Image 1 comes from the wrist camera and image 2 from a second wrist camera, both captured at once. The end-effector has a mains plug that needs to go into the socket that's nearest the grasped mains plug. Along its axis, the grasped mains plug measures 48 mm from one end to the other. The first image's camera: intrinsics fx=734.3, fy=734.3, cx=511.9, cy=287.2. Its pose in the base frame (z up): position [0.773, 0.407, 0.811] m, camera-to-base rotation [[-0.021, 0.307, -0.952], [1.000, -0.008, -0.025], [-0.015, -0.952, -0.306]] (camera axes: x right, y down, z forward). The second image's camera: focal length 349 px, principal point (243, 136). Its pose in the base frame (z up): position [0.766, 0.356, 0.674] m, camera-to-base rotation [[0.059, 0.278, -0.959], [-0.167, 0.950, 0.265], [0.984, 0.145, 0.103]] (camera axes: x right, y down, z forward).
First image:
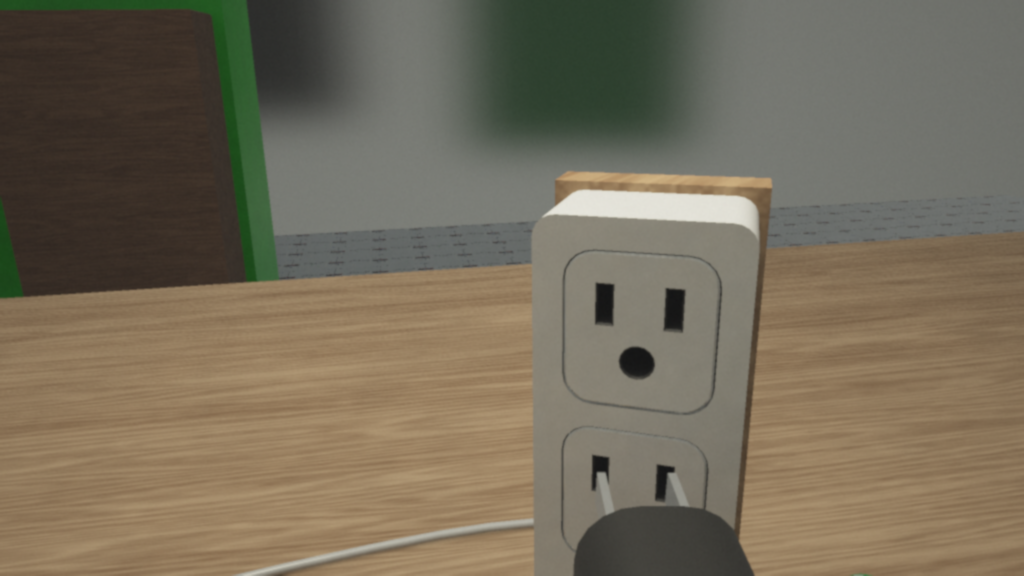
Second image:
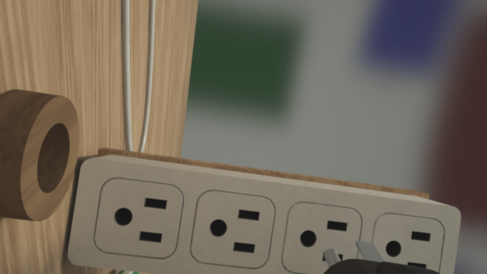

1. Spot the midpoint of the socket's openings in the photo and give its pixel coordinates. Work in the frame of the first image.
(631, 501)
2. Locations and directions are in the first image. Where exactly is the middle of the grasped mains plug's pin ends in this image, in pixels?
(633, 510)
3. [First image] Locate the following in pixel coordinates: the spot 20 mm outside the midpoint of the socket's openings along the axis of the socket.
(613, 565)
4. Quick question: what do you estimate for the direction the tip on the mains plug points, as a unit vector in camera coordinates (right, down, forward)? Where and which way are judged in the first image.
[-0.01, -0.33, 0.94]
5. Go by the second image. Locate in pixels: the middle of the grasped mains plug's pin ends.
(345, 255)
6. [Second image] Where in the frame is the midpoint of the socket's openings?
(322, 240)
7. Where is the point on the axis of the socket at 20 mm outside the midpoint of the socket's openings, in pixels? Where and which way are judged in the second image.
(341, 257)
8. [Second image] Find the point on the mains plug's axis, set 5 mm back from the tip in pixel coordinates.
(349, 264)
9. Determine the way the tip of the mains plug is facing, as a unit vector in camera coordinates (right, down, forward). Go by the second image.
[-0.03, -0.30, 0.95]
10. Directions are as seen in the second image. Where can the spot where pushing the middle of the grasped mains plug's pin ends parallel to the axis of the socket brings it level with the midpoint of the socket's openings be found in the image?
(334, 246)
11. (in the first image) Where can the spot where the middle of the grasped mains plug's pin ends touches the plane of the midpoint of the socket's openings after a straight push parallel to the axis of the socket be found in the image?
(641, 479)
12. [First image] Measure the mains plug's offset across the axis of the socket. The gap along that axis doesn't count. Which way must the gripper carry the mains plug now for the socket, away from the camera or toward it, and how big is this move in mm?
Away from the camera, 5.6 mm.
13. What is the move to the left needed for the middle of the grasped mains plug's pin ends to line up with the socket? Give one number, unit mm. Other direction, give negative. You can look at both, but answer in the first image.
0.8
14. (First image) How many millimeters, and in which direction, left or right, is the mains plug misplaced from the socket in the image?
0.8 mm, right
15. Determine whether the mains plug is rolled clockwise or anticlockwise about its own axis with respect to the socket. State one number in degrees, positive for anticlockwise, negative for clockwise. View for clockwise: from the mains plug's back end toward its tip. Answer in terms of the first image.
-2
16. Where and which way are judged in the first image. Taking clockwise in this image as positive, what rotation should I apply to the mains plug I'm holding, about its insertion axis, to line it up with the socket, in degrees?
-2°
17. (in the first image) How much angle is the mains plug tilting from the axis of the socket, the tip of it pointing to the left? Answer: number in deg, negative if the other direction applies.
18
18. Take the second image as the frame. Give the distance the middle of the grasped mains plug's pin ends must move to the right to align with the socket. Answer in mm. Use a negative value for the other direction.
-5.0
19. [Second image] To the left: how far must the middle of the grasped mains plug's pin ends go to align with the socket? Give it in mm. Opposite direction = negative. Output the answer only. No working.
5.0
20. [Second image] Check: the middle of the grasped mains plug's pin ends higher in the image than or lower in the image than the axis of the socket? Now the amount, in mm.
2.6 mm lower
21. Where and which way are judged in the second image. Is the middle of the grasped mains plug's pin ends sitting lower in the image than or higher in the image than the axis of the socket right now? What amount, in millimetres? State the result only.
2.6 mm lower
